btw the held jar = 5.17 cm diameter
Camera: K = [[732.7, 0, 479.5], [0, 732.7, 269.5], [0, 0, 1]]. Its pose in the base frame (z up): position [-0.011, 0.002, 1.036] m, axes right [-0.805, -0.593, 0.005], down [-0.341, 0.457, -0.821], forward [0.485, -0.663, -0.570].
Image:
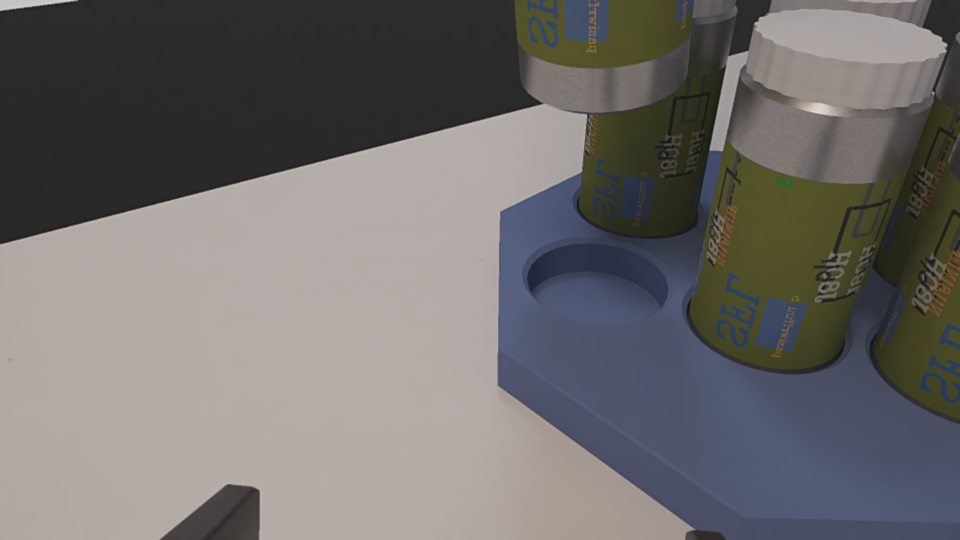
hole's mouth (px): (597, 277)
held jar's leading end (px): (602, 75)
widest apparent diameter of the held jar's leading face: 153 px
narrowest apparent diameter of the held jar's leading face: 72 px
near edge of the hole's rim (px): (593, 320)
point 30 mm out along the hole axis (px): (605, 208)
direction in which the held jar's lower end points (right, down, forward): [0.11, 0.74, 0.66]
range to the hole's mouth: 28.3 cm
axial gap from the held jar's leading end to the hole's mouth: 80.3 mm
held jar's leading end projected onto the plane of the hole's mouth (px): (581, 282)

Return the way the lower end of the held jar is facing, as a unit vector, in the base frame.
[-0.02, -0.16, -0.99]

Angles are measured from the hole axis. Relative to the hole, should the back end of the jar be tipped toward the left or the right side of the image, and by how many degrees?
Toward the right side, 4.9 degrees

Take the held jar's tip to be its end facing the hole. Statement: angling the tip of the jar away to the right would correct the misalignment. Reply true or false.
false

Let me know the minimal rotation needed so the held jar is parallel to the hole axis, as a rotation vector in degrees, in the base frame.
[9, -1, 0]

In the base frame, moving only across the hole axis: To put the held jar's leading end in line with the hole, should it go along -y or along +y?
-y

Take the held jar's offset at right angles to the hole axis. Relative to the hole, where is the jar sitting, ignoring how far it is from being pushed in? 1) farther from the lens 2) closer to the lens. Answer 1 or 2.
2

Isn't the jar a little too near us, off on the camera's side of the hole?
Yes

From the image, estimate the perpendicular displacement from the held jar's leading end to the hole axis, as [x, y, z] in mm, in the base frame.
[-3.2, -7.0, 0.0]

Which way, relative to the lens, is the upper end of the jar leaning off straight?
Toward the lens
